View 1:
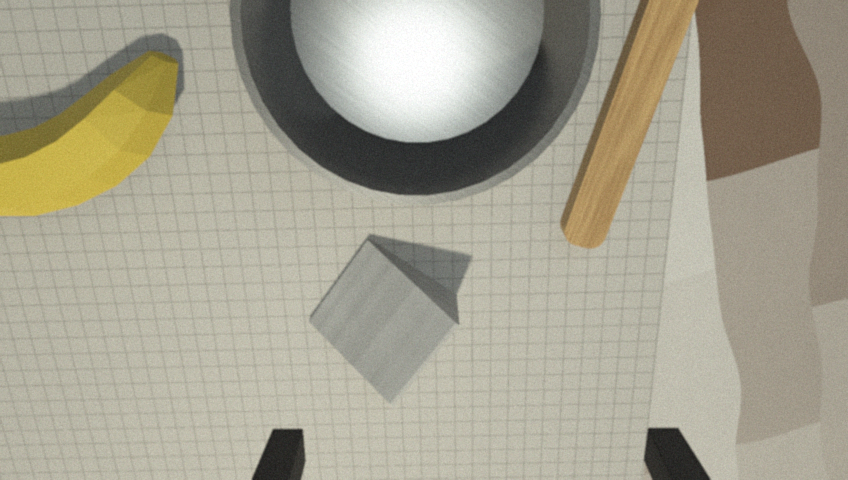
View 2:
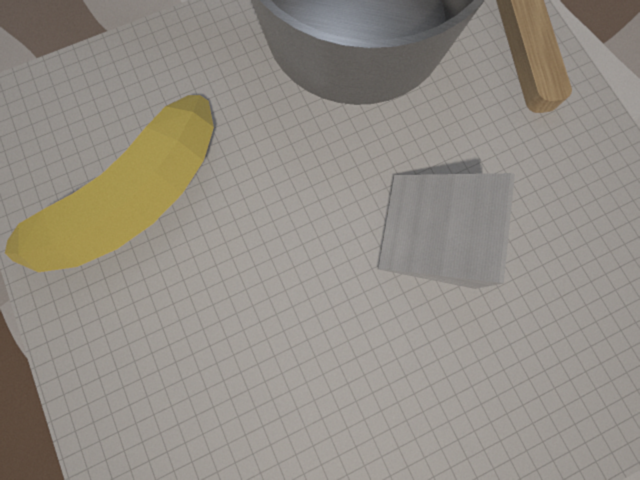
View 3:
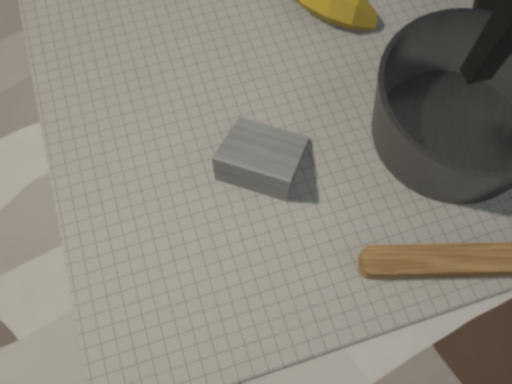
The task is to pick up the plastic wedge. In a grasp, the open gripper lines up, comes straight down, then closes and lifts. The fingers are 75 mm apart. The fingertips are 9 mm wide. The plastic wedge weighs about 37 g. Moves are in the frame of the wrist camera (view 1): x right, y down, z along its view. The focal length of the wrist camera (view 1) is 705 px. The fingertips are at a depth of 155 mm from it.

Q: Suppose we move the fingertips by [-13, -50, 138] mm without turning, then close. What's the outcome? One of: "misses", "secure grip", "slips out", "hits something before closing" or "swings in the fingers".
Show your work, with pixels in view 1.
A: Open fingertips: [329, 229] and [509, 228]
Their height above the table: 19 mm
Way in: clear.
Between the pads: nothing. They close 23 mm to the side of it.
Answer: misses
